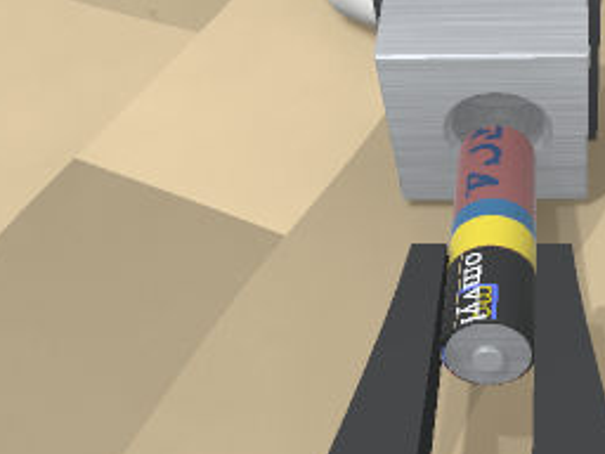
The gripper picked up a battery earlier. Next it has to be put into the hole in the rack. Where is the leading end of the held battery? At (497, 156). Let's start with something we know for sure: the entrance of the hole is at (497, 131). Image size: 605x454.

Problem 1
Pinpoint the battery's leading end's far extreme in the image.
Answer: (496, 186)

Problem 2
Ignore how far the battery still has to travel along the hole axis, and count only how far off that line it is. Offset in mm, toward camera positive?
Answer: -4.0 mm

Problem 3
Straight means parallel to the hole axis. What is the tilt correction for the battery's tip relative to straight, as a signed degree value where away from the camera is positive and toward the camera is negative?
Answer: -12°

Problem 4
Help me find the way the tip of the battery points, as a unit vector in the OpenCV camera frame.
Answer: [-0.01, -0.63, 0.77]

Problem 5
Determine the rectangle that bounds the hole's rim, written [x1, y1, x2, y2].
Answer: [451, 99, 543, 162]
